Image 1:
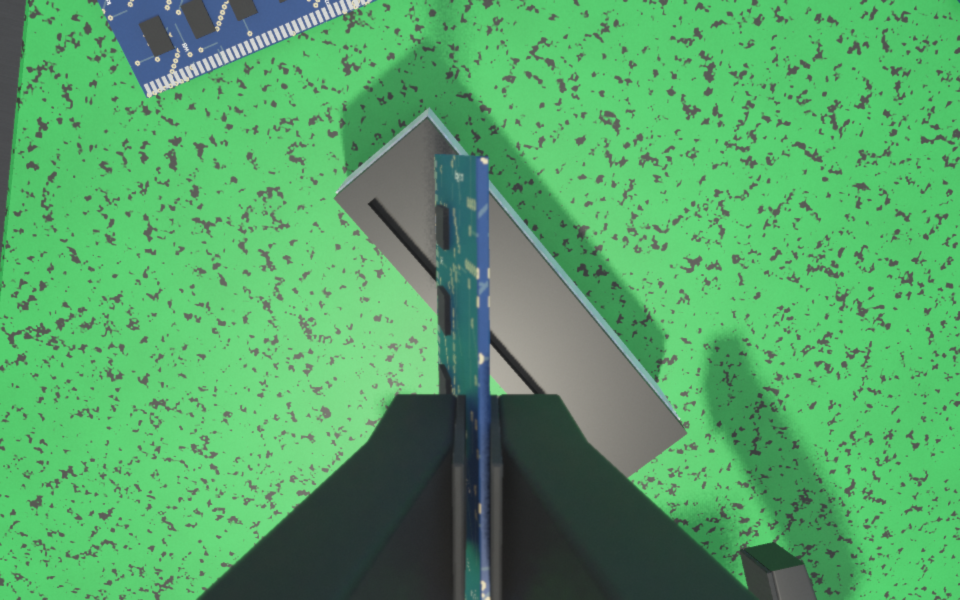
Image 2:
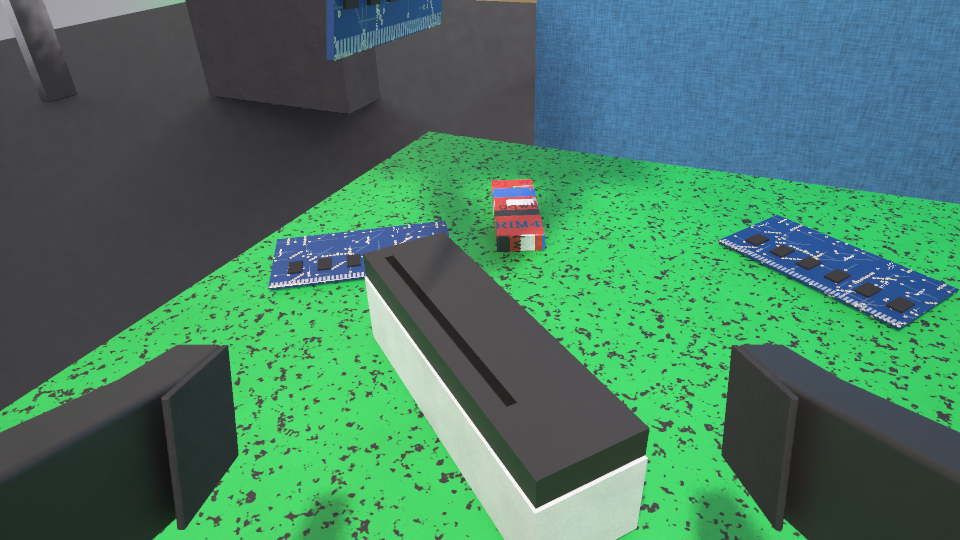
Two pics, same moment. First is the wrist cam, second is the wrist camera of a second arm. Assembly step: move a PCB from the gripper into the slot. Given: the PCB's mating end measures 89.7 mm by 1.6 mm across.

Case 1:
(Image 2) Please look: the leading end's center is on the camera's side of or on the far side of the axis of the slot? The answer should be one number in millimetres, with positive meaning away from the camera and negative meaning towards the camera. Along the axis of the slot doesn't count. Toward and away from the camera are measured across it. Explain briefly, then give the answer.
Image 2: leading end at (396, 38), slot at (439, 318)
Image 1: leading end at (442, 393), slot at (476, 319)
Let g be the gap along the axis, d the offset away from image 2's camera, and s the offset to the right in image 2
s ≈ -5.5 mm
In image 2 it looks 76.7 mm out along the axis: 0.81 g + 0.59 d + 0.01 s = 76.7
In image 1 it looks 13.1 mm out along the axis: 0.31 g - 0.93 d - 0.18 s = 13.1
Solving: g = 83.9 mm, d = 14.9 mm
Final answer: +14.9
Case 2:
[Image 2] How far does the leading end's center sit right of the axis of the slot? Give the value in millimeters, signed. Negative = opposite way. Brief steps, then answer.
Leading end at (396, 38), slot at (439, 318)
Gap along the axis ≈ 84.1 mm
Pushed straight in, it lands at (421, 294)
Its miss has a component of 16.6 px left
Scale that way ≈ 3.01 px/mm
Offset = 16.6 / 3.01 = 5.5 mm
Final answer: -5.5
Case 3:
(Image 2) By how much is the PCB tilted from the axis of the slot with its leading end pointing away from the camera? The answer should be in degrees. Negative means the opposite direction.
-4
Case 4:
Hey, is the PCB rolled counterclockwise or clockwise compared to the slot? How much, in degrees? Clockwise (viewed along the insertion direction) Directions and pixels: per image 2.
clockwise, 40°
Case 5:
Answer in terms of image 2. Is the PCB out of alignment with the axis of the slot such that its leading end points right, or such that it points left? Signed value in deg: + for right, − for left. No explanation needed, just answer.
-8
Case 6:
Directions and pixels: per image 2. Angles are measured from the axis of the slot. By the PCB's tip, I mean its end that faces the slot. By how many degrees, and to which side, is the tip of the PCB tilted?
8° to the left
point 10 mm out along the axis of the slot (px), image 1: (477, 330)
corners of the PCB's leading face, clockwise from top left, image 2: (330, 59), (434, 24), (439, 25), (338, 60)
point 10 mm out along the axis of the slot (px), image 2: (437, 292)
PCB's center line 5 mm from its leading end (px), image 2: (397, 18)
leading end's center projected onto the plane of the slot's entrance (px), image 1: (442, 279)
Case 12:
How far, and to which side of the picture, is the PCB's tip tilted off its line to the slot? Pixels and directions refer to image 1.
7° to the left
